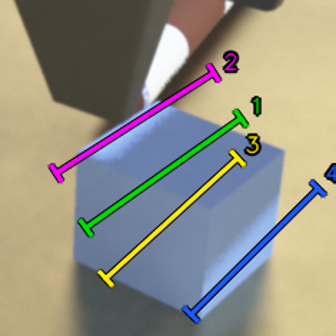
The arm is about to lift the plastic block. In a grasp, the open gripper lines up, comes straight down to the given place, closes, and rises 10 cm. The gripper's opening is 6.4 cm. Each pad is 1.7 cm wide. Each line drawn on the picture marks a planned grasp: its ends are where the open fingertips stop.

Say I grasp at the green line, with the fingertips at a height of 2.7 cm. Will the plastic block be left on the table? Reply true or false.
false
